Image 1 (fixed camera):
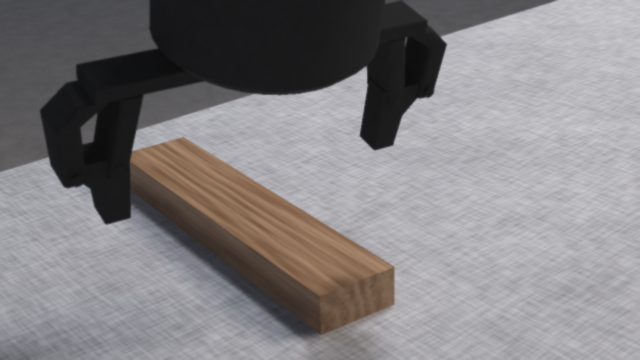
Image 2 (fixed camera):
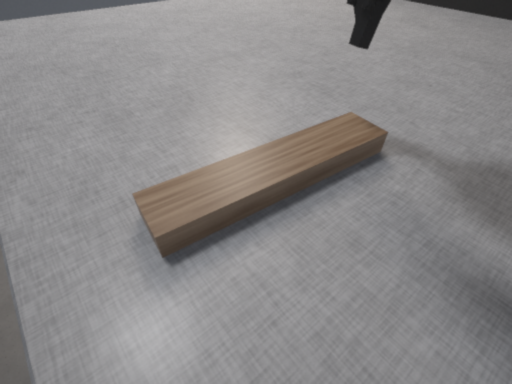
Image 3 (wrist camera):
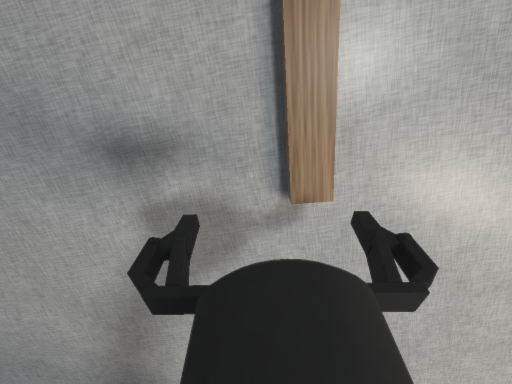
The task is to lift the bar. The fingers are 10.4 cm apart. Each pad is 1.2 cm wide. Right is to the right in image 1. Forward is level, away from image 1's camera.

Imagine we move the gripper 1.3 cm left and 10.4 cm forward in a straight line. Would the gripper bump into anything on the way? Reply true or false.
false
